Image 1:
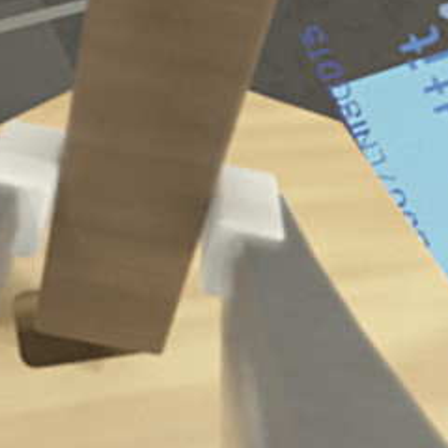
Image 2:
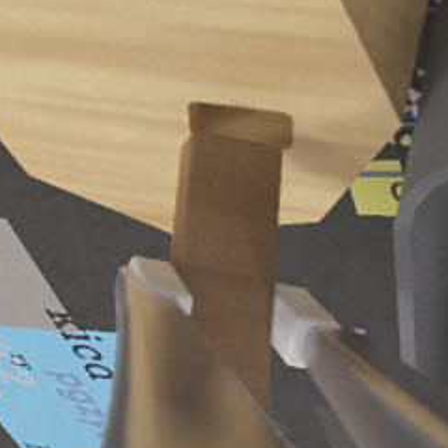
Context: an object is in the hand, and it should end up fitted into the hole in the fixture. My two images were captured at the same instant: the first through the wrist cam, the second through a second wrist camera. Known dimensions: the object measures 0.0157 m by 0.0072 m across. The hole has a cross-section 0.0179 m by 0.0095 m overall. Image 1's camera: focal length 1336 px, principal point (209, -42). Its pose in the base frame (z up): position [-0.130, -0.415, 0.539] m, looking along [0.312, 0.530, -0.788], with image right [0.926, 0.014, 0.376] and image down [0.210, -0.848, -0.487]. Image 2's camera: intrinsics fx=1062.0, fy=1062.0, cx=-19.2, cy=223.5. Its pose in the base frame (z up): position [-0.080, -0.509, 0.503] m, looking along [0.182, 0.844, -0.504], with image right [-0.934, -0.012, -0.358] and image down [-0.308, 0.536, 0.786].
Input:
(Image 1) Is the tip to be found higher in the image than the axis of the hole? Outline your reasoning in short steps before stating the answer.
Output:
Tip at (102, 319), hole at (86, 322)
Gap along the axis ≈ 5.6 mm
Pushed straight in, it lands at (88, 331)
Its miss has a component of 9.5 px down in the image
Scale that way ≈ 8.14 px/mm
Offset = 9.5 / 8.14 = 1.2 mm
So: No

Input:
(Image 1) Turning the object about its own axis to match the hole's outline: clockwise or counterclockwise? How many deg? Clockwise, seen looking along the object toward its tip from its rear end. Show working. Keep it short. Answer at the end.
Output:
Across its tip, its midline runs from (44, 307) to (160, 331)
Matched to the hole, that would run from (44, 330) to (159, 308)
So it's rolled about 24° clockwise
So: Counterclockwise, 24°

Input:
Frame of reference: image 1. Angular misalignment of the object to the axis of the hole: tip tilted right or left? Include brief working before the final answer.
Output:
Tip at (102, 319)
50 mm back along its center line: (166, 55)
If it were straight, that would be at (277, 166)
The difference has a component of 103.5 px left
At about 10.32 px/mm, that's 103.5 / 10.32 = 10.0 mm
Its rear end leans asin(10.0 / 50) = 12° that way, so its tip points right
So: Right

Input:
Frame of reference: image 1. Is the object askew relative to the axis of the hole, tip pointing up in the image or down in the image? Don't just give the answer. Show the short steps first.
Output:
Tip at (102, 319)
50 mm back along its center line: (166, 55)
If it were straight, that would be at (277, 166)
The difference has a component of 102.1 px up in the image
At about 10.02 px/mm, that's 102.1 / 10.02 = 10.2 mm
Its rear end leans asin(10.2 / 50) = 12° that way, so its tip points down in the image
So: Down

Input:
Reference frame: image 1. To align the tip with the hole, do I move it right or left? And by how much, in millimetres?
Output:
Left, 0.3 mm

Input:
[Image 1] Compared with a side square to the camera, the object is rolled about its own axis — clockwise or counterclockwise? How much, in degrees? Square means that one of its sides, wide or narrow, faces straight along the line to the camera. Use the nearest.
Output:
Counterclockwise, 2°
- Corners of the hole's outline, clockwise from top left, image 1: (9, 292), (145, 276), (160, 351), (21, 371)
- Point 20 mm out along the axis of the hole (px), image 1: (140, 273)
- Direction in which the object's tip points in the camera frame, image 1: [-0.17, 0.68, 0.71]
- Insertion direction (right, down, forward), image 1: [-0.38, 0.49, 0.79]
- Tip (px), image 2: (231, 145)
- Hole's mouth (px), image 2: (239, 125)
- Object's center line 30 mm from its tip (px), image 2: (217, 316)
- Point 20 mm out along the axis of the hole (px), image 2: (210, 217)
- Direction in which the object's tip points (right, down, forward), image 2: [0.16, -0.92, 0.35]
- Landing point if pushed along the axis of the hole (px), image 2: (239, 120)
